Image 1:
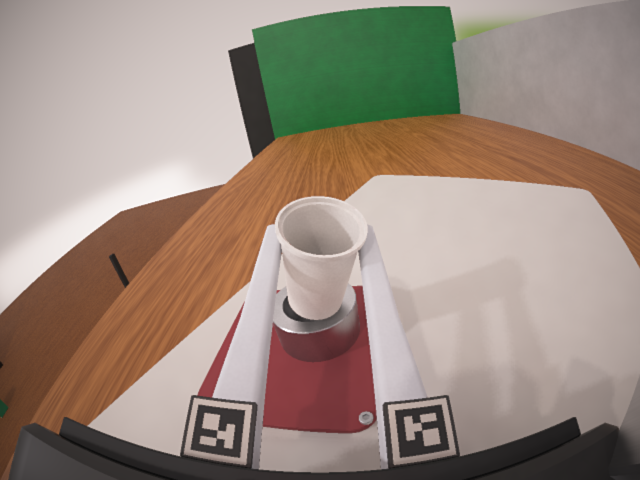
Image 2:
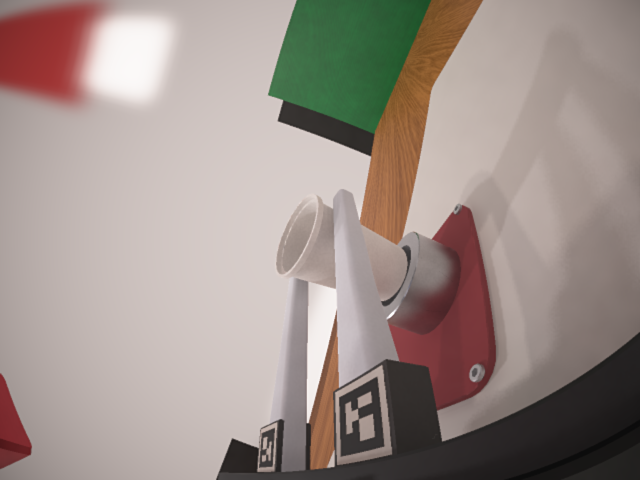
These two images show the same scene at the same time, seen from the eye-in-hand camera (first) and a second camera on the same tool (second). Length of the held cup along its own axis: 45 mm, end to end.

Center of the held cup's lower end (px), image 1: (315, 296)
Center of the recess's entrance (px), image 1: (311, 300)
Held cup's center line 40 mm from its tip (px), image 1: (320, 233)
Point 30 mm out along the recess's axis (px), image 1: (298, 248)
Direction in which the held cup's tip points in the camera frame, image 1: [-0.06, 0.72, 0.69]
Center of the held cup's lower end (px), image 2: (386, 272)
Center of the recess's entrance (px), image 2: (395, 275)
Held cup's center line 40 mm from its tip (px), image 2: (306, 239)
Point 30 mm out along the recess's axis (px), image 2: (334, 251)
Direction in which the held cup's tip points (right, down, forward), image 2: [0.85, 0.36, 0.38]
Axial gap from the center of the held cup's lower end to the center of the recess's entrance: 6 mm
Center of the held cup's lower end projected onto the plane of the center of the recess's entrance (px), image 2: (398, 277)
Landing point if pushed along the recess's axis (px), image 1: (317, 305)
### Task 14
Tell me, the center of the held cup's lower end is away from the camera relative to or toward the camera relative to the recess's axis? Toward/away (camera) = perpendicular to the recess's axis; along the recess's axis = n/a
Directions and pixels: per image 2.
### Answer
Toward
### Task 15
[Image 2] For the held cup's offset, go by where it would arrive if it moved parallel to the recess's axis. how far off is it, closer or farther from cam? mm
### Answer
closer, 5 mm
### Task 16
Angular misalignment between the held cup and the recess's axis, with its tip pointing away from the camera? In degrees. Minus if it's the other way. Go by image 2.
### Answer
21
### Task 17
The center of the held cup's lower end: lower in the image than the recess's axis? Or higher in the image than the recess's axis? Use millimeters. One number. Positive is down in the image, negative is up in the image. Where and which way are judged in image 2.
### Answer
0
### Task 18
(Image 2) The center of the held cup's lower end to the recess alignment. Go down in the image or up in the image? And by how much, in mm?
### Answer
0 mm
